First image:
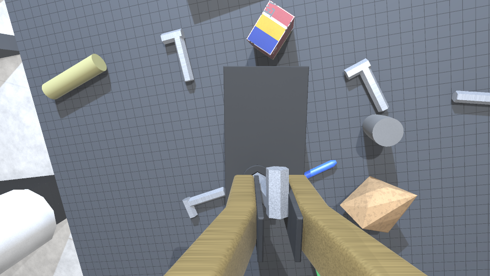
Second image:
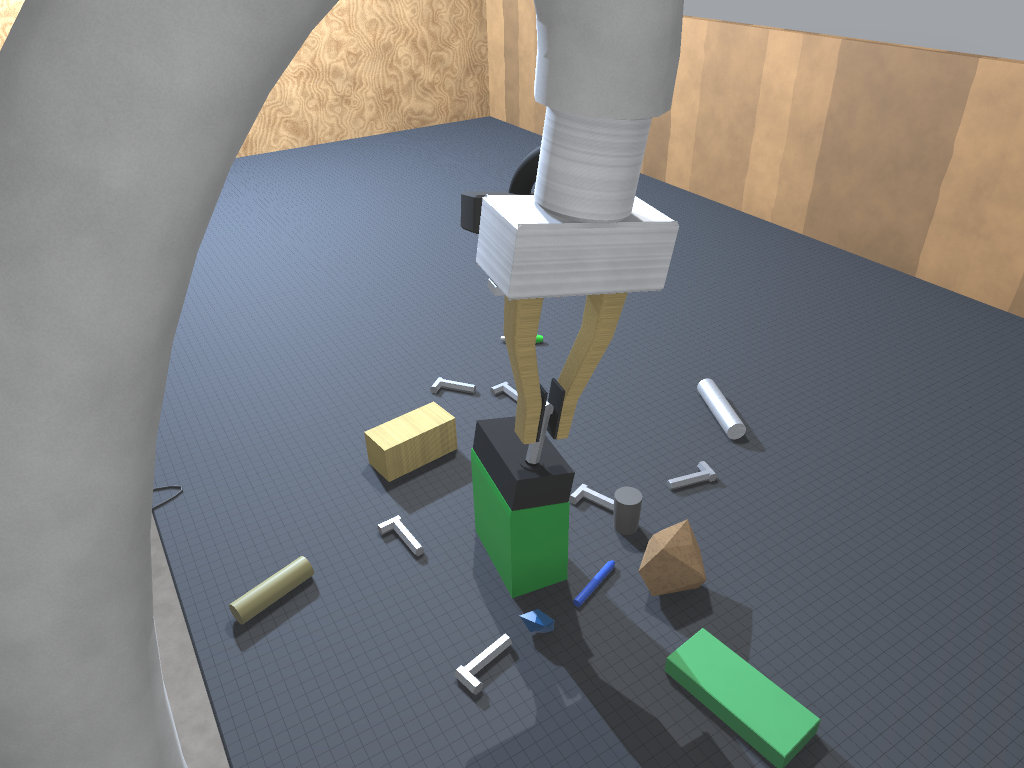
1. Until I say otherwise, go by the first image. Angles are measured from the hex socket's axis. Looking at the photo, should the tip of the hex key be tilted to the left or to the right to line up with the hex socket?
To the right.
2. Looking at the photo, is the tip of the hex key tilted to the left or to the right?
To the left.
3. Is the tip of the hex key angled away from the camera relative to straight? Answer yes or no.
yes
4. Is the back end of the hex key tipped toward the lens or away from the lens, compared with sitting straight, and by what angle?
Toward the lens, 5°
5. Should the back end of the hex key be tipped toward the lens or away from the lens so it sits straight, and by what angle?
Away from the lens, 5°
